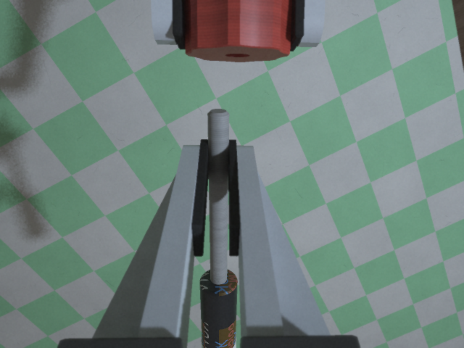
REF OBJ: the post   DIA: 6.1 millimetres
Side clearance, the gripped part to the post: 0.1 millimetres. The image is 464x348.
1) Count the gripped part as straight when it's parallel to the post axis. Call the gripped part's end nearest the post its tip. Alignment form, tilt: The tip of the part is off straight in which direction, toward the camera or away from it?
The tip is off straight by 15° toward the camera.
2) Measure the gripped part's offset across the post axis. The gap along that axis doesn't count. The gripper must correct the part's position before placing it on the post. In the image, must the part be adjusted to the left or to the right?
To the left
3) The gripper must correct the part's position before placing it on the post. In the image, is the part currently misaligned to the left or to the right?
To the right
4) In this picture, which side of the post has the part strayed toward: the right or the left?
It has strayed toward the right.
